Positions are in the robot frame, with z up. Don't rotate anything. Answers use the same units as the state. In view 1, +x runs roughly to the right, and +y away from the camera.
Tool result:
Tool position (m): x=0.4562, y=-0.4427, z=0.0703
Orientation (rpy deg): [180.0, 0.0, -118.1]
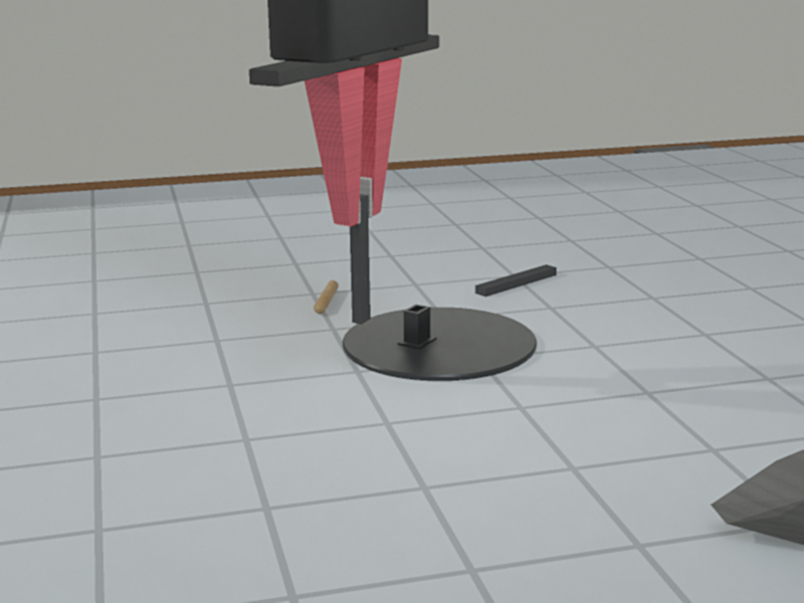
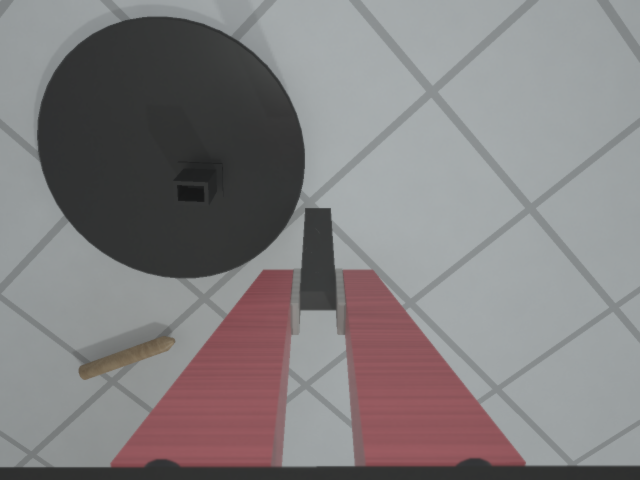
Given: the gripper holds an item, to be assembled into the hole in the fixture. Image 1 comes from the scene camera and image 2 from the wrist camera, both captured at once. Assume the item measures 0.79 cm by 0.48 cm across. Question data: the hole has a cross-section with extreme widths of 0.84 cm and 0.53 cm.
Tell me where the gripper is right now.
x=0.4562, y=-0.4427, z=0.0703
